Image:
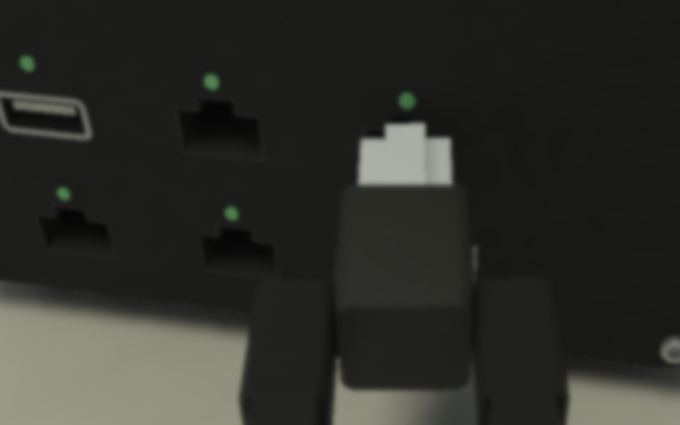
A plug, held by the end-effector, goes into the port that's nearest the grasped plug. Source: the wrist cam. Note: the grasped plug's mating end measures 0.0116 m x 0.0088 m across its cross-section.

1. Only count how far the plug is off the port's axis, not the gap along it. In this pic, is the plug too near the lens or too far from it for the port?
Too near

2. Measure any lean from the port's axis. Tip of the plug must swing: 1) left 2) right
2

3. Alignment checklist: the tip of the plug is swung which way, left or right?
left

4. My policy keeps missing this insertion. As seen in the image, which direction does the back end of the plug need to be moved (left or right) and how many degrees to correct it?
Left, 11 degrees

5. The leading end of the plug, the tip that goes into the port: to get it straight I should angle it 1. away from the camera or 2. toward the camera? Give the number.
2

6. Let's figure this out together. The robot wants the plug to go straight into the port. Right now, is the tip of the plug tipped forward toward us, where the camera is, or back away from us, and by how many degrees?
Back away from us, 4 degrees.
